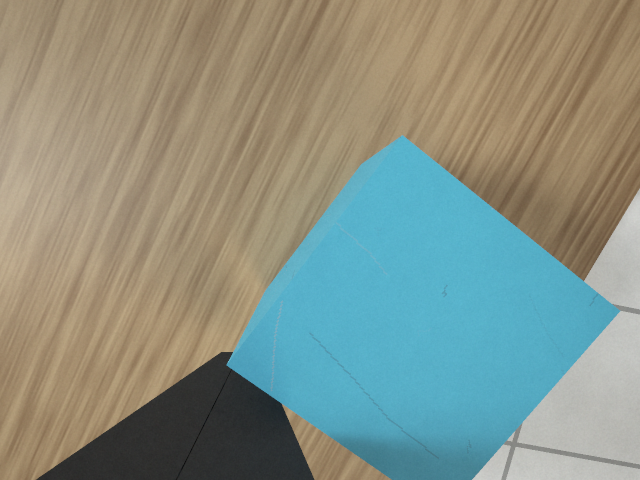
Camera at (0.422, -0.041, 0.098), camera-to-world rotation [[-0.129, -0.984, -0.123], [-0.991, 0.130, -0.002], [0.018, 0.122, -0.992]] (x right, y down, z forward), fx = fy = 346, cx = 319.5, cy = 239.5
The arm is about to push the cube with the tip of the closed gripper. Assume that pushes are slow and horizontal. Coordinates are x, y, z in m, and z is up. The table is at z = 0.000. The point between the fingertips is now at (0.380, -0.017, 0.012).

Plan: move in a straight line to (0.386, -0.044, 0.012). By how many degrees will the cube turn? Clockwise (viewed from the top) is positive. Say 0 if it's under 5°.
-23
